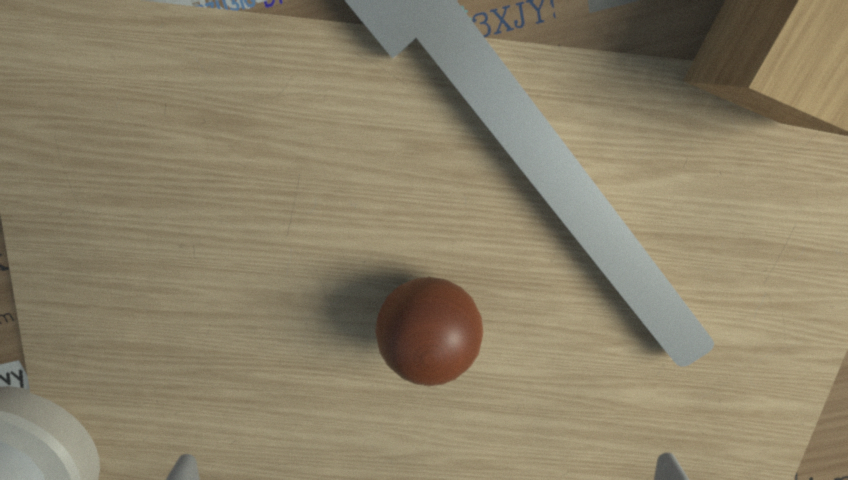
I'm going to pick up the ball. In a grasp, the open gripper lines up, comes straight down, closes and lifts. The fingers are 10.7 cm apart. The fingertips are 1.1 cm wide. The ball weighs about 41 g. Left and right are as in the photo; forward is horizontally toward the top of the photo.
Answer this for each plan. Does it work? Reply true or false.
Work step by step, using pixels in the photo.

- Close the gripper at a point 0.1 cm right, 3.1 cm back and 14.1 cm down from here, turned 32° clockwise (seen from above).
Open fingertips: [334, 261] and [514, 361]
Their height above the table: 0.9 cm
Way in: clear.
The fingers overlap it by 4.2 cm from their tips.
Width at the pads: 5.0 cm
Once gripped, the pads press on it head-on.
Weight: about 41 g
Center of mass: [429, 330], 0.0 cm horizontally from the middle of where it's gripped
The pads can hold that.
Answer: true
